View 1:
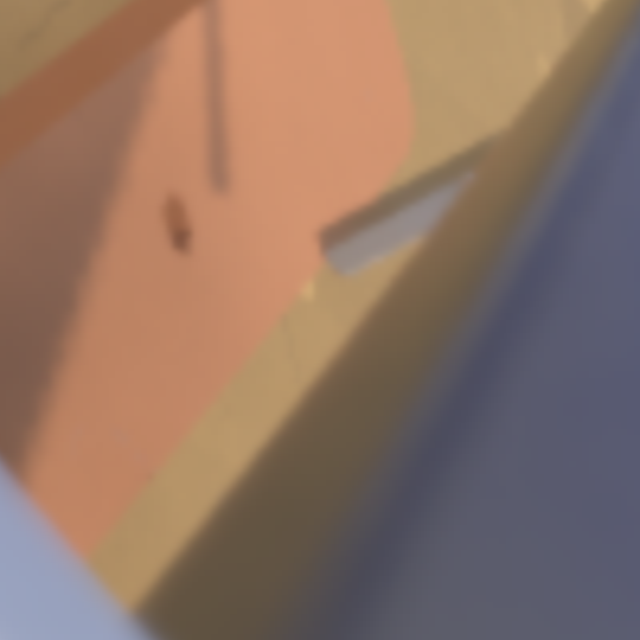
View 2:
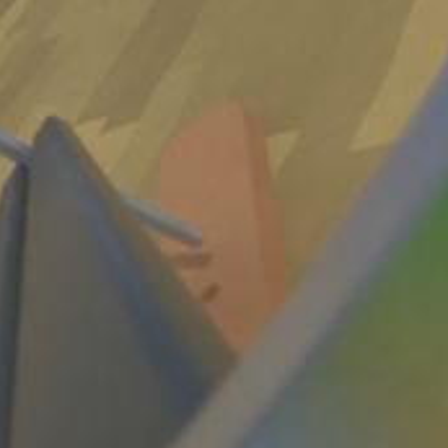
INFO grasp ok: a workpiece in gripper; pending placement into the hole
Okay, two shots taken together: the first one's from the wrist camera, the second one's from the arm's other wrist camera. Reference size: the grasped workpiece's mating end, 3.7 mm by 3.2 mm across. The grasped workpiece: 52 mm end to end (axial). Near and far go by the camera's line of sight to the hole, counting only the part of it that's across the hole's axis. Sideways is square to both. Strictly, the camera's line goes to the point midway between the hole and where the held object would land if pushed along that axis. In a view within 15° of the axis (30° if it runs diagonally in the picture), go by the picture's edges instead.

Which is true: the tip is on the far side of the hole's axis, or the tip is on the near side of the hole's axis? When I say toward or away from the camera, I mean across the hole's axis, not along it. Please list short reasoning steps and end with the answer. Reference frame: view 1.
View 1: tip at (331, 254), hole at (177, 222)
View 2: tip at (200, 240), hole at (209, 294)
Let g be the gap along the axis, d the offset away from view 1's camera, and s the offset downward in view 1
s ≈ 3.5 mm
In view 1 it looks 8.8 mm out along the axis: 0.94 g + 0.35 d = 8.8
In view 2 it looks 5.6 mm across the axis (right is positive): 0.66 d + 0.75 s = 5.6
Solving: g = 7.7 mm, d = 4.5 mm
Answer: Far side
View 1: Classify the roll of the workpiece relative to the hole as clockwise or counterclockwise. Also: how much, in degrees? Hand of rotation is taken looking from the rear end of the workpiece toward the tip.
Unclear from this view: probably between 7° clockwise and 30° counterclockwise. A closer look or another angle would help.
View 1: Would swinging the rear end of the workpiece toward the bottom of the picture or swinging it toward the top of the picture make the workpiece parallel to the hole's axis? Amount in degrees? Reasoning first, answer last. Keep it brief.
Tip at (331, 254)
10 mm back along its center line: (467, 180)
If it were straight, that would be at (488, 225)
The difference has a component of 47.6 px toward the top of the picture
At about 16.23 px/mm, that's 47.6 / 16.23 = 2.9 mm
Its rear end leans asin(2.9 / 10) = 17° that way, so its tip points toward the bottom of the picture
Answer: Down, 17°
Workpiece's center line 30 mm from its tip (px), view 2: (38, 162)
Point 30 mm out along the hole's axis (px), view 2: (85, 185)
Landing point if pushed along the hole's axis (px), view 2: (230, 267)
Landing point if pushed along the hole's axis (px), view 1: (214, 274)
